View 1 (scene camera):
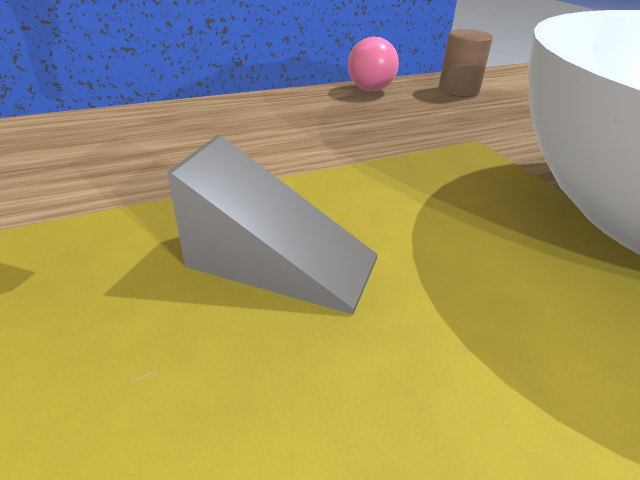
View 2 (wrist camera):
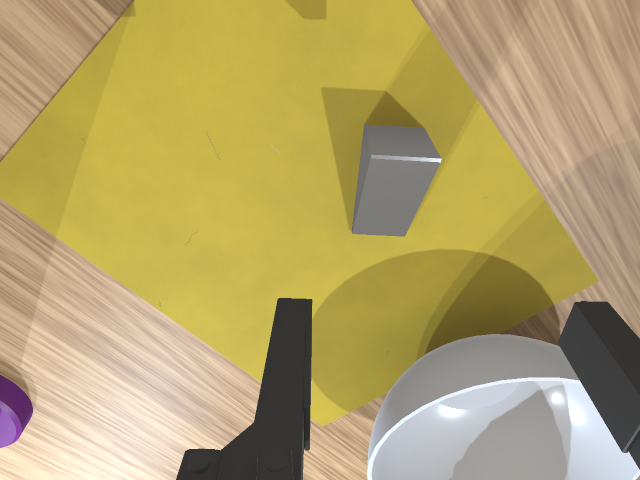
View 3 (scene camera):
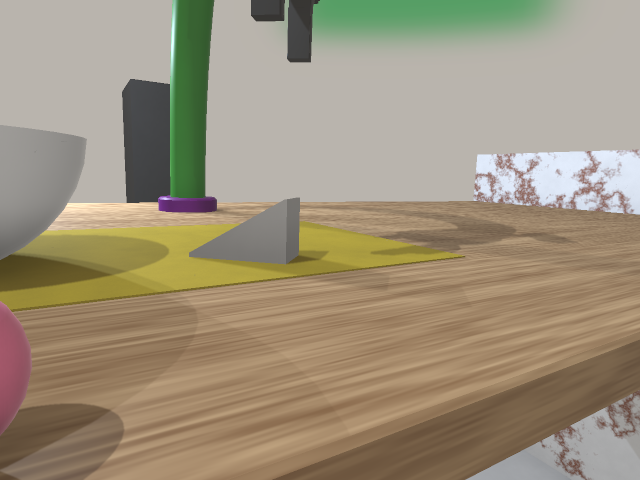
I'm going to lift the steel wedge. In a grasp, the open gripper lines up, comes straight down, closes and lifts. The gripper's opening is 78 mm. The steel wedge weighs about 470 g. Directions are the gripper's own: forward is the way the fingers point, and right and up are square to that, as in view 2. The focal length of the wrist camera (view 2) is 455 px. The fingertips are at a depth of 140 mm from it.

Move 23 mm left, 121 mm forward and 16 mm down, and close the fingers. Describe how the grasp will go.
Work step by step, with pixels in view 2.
Open fingertips: (274, 187) and (416, 188)
Their height above the table: 29 mm
Way in: a finger hits the steel wedge at (431, 180).
Answer: A finger hits the steel wedge on the way in.
